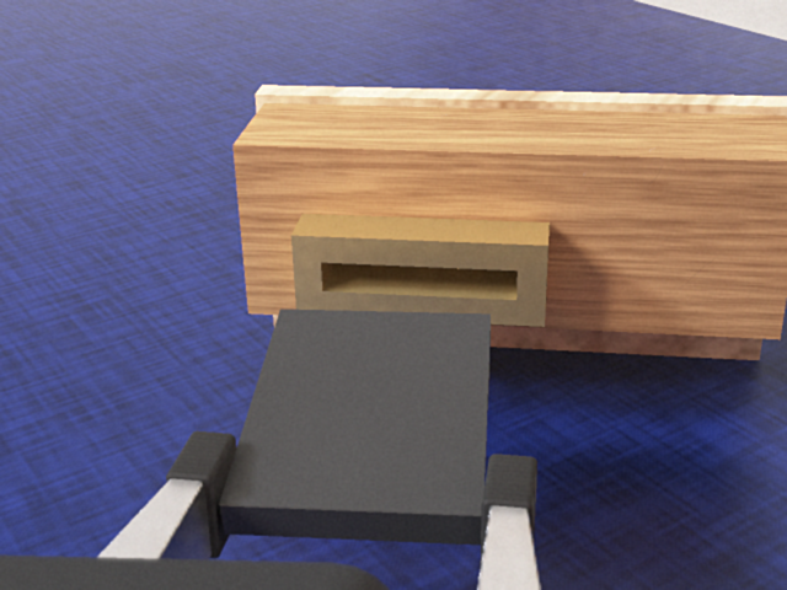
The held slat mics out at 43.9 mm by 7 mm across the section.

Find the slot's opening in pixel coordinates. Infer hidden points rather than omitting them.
(418,281)
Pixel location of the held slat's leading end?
(385,324)
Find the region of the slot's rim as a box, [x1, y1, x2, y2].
[320, 262, 517, 300]
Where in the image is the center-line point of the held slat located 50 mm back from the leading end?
(357,488)
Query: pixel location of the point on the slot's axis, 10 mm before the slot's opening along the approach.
(412,302)
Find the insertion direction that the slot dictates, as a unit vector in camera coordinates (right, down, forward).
[0.14, -0.46, 0.87]
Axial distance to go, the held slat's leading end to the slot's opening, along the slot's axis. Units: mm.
21.4 mm
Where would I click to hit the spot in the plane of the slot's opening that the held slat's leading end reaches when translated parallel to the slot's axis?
(399,278)
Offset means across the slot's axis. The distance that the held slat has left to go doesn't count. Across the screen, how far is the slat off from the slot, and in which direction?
4.2 mm to the left
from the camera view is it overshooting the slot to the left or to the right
to the left
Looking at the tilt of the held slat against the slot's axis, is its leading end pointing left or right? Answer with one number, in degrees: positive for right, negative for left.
-3.9
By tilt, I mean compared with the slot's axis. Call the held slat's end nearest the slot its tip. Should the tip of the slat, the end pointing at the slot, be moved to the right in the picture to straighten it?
Yes
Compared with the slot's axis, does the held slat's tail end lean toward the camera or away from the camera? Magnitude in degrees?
Away, 4.4°
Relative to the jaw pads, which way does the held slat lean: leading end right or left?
Left
